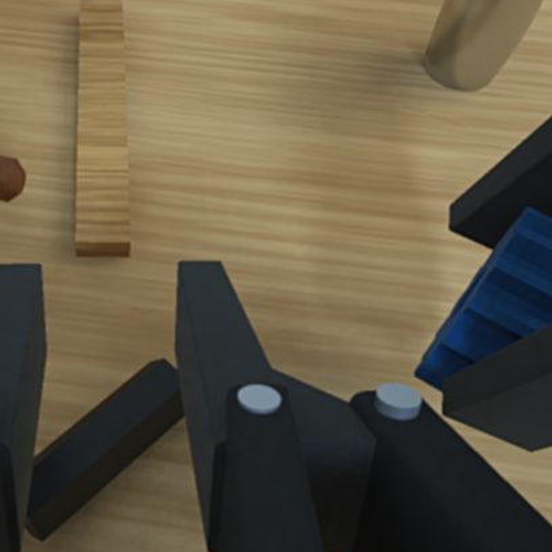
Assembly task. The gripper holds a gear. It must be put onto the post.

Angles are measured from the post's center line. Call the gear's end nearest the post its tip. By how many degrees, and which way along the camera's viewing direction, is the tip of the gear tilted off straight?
15° away from the camera

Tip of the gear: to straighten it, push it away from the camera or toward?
Toward

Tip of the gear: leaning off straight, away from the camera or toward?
Away

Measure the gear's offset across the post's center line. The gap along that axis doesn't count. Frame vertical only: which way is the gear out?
Toward the bottom

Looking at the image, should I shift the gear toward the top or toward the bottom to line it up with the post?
Shift it toward the top of the image.

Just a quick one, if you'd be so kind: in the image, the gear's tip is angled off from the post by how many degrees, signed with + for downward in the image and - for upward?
-16°

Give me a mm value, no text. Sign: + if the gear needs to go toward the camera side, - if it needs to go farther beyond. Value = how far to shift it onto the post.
5.6
